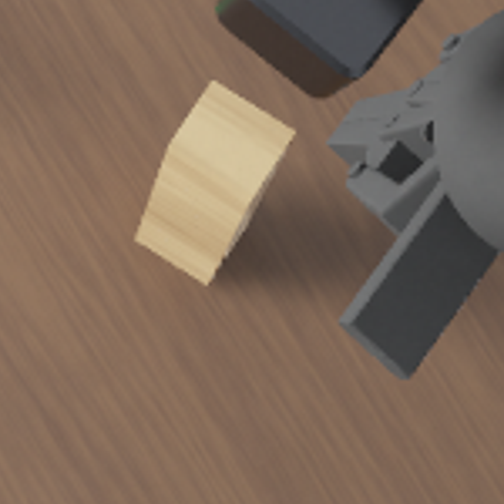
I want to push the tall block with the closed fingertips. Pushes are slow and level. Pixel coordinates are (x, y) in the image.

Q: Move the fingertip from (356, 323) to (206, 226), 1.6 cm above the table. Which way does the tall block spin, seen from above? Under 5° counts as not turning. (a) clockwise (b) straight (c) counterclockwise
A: b

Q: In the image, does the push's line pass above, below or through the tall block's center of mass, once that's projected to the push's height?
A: Through it

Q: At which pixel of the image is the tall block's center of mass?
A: (209, 189)

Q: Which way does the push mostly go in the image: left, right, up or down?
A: left
